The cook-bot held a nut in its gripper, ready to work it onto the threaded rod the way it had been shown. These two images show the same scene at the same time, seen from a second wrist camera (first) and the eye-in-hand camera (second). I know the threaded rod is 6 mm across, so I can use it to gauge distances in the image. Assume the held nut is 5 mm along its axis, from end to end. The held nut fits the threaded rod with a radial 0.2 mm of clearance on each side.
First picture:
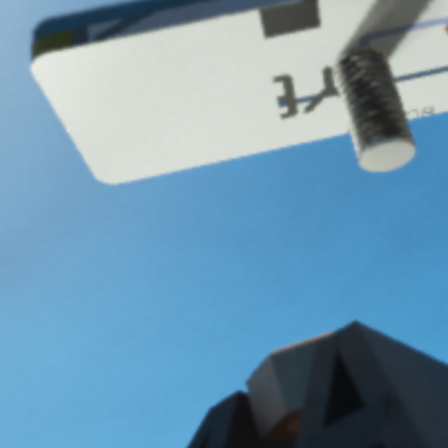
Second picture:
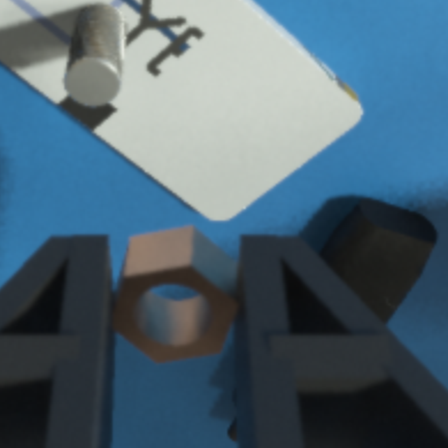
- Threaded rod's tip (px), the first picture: (388, 157)
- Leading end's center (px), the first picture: (306, 357)
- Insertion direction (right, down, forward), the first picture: [-0.22, -0.80, 0.55]
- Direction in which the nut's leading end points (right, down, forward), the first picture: [-0.31, -0.79, 0.53]
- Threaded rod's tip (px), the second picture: (92, 83)
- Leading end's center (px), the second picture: (176, 272)
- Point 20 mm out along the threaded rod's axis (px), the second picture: (72, 225)
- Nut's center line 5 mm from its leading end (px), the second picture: (173, 314)
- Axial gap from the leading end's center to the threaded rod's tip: 17.2 mm
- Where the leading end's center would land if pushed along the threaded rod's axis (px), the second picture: (176, 147)
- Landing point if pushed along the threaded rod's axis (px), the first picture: (271, 184)
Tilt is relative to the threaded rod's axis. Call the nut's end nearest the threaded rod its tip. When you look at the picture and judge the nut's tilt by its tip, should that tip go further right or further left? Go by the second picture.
The tip should go further left.
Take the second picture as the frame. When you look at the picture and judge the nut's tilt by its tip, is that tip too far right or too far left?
The tip is too far right.
